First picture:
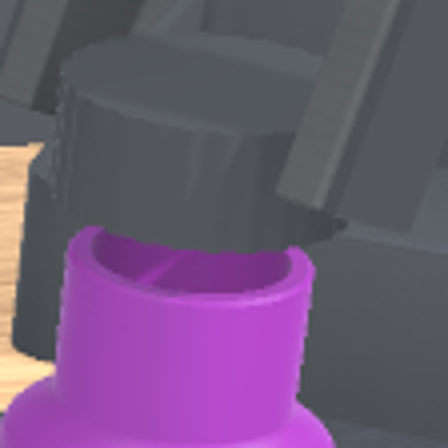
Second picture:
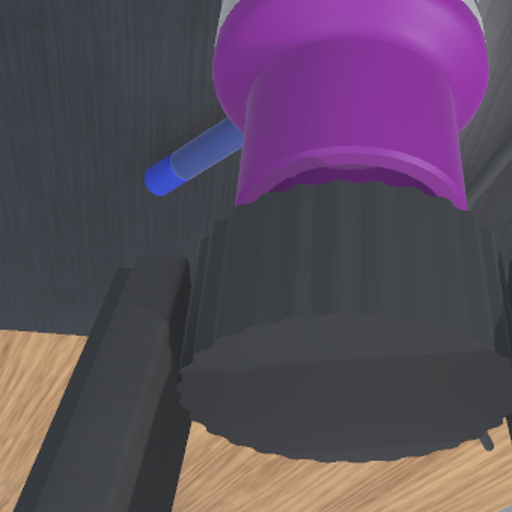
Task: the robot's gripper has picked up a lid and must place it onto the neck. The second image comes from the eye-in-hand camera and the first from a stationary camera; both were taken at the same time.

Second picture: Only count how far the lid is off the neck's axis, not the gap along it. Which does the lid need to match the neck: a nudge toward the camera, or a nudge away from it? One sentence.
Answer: It needs a nudge away from the camera.
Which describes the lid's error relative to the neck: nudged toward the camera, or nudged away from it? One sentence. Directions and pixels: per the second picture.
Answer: It's nudged toward the camera.
